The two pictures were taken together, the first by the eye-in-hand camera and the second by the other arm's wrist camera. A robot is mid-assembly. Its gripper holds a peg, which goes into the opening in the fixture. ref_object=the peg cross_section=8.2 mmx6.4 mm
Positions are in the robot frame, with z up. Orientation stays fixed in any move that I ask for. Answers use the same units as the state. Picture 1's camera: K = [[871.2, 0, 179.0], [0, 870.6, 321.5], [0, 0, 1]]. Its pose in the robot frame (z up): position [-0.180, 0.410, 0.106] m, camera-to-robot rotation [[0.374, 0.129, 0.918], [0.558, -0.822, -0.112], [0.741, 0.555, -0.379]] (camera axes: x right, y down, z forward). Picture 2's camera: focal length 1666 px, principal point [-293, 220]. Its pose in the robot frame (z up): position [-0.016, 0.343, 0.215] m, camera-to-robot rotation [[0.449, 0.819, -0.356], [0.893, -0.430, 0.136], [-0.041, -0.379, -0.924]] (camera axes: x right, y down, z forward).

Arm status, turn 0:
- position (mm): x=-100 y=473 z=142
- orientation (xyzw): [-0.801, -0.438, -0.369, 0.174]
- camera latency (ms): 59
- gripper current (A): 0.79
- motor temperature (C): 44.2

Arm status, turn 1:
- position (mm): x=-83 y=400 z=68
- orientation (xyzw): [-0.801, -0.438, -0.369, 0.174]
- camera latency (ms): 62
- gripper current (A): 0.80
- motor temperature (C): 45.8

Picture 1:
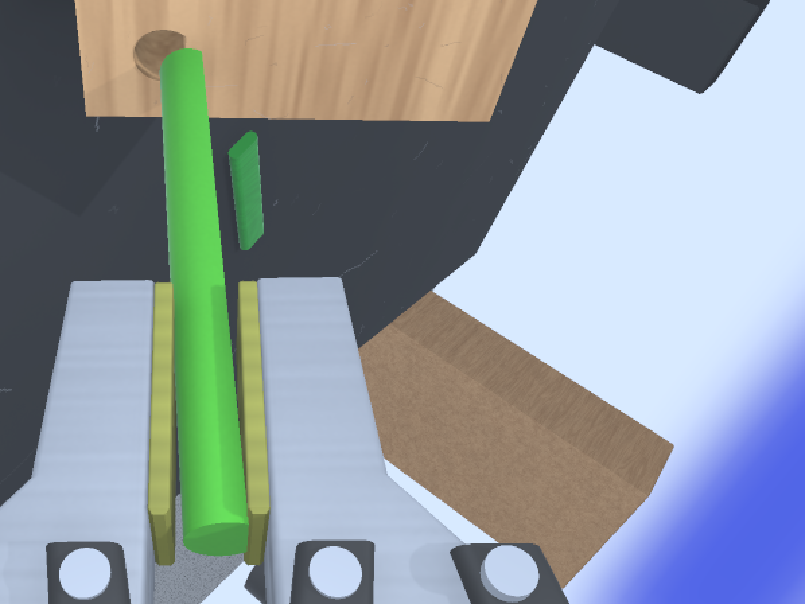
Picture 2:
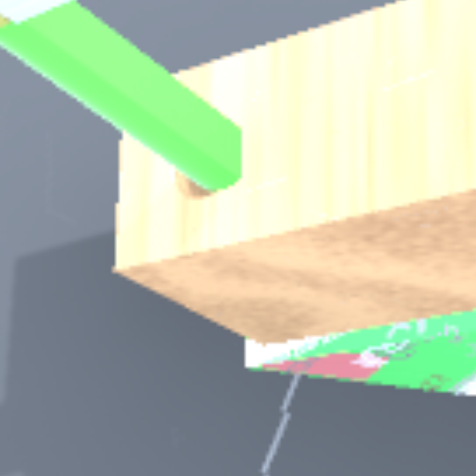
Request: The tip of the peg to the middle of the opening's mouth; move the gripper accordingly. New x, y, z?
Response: x=-85 y=400 z=64

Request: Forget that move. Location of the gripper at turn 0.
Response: x=-100 y=473 z=142
